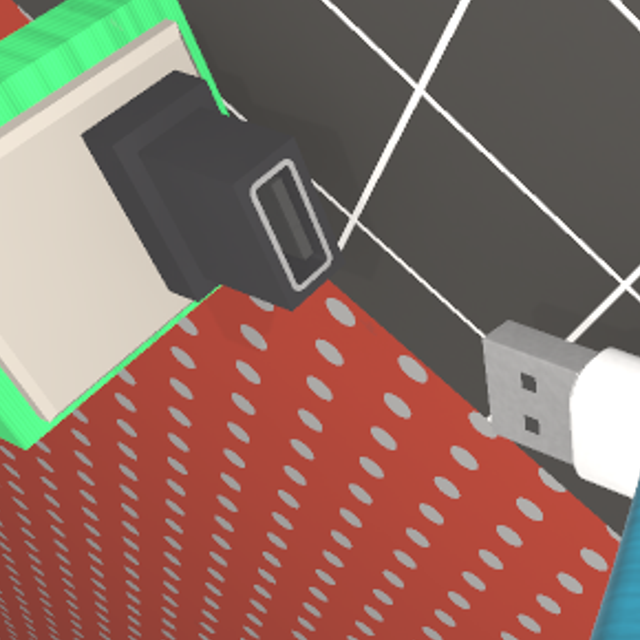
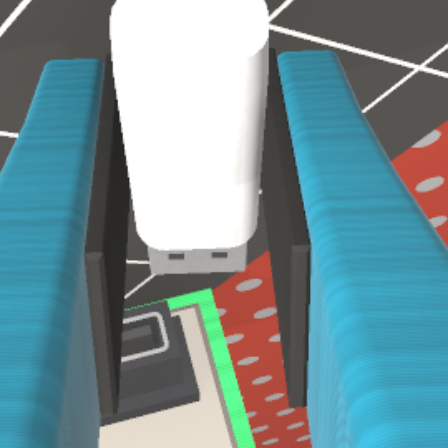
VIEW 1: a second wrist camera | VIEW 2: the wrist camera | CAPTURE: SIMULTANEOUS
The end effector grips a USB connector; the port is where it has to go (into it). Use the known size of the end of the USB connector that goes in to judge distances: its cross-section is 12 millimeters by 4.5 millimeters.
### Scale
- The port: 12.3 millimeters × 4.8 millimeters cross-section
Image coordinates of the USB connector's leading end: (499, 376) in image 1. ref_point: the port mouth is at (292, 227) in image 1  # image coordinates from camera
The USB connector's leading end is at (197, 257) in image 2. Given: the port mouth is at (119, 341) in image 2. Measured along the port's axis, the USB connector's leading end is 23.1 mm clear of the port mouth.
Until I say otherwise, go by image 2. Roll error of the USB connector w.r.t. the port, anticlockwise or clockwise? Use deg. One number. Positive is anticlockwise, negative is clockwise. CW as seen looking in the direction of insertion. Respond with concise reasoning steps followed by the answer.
Across its leading end, its midline runs from (150, 258) to (245, 255)
Matched to the port, that would run from (152, 268) to (243, 245)
So it's rolled about 13° clockwise
Answer: -13
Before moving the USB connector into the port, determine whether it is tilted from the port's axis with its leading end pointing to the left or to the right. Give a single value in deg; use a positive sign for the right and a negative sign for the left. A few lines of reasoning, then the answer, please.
Leading end at (197, 257)
50 mm back along its center line: (189, 32)
If it were straight, that would be at (189, 32)
The difference has a component of 0.0 px to the left
At about 11.35 px/mm, that's 0.0 / 11.35 = 0.0 mm
Its tail end leans asin(0.0 / 50) = 0° that way
Answer: 0
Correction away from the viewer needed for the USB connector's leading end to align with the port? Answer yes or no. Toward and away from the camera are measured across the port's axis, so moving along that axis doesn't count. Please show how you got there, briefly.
Image 2: leading end at (197, 257), port at (119, 341)
Image 1: leading end at (499, 376), port at (292, 227)
Let g be the gap along the axis, d the offset away from image 2's camera, and s the offset to the right in image 2
s ≈ 12.0 mm
In image 2 it looks 7.7 mm out along the axis: 0.33 g + 0.94 d - 0.11 s = 7.7
In image 1 it looks 23.2 mm out along the axis: 0.73 g + 0.5 d + 0.48 s = 23.2
Solving: g = 22.8 mm, d = 1.6 mm
Answer: No
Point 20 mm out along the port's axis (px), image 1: (445, 280)
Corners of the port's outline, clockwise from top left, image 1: (253, 190), (287, 163), (328, 260), (298, 286)
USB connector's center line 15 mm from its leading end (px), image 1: (619, 422)
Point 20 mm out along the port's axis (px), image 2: (107, 290)
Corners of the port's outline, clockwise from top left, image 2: (74, 336), (157, 315), (165, 346), (80, 368)
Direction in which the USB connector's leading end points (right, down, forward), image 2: [0.02, 0.53, 0.85]
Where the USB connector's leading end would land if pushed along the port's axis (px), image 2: (200, 319)
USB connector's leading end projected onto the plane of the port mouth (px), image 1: (332, 313)
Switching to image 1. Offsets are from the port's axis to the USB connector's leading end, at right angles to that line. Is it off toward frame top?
No
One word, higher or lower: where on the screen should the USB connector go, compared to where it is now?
higher
